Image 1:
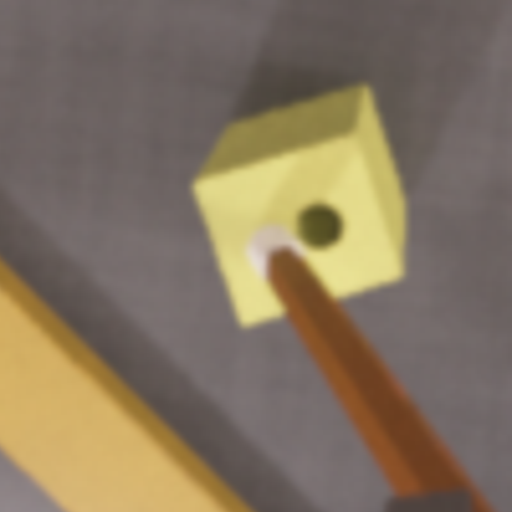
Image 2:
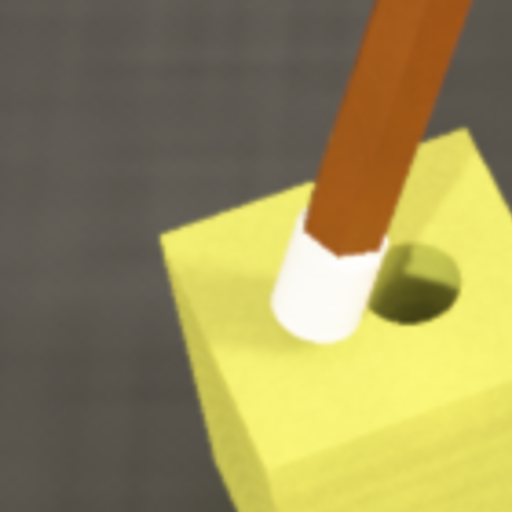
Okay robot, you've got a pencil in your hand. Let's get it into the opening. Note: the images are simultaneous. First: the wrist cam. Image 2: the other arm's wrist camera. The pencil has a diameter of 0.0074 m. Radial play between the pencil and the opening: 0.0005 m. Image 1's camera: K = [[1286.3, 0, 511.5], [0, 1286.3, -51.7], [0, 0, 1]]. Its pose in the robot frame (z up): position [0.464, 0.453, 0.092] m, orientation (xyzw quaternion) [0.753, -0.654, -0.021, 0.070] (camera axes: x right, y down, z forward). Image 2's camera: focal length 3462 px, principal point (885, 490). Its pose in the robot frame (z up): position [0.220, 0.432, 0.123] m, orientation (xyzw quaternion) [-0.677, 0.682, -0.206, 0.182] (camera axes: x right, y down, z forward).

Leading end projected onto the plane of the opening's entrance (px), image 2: (315, 320)
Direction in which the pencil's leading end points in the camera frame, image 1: [-0.37, -0.08, 0.92]
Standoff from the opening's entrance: 1 mm
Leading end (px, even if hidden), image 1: (269, 245)

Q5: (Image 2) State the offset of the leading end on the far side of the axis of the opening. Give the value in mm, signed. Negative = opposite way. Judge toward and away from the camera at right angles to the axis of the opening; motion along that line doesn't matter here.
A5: -2

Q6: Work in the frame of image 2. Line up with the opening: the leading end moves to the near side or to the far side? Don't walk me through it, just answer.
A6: Far side
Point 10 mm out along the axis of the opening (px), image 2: (400, 212)

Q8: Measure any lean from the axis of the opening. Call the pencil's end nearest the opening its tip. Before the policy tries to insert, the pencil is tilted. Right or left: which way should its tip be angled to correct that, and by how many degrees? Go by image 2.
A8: Right, 19 degrees
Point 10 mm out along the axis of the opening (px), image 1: (314, 248)

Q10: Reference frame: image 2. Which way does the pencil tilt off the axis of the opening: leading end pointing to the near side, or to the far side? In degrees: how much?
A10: Near side, 1°
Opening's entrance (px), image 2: (411, 283)
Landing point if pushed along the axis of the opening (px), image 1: (270, 243)
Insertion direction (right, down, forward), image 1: [-0.06, -0.13, 0.99]
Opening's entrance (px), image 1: (319, 226)
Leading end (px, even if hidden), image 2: (314, 313)
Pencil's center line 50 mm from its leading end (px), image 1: (347, 359)
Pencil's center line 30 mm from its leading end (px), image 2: (397, 73)

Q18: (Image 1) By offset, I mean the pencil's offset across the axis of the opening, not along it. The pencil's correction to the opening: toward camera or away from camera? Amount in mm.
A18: Toward camera, 5 mm.

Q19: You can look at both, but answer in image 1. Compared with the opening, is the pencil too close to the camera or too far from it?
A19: Too far
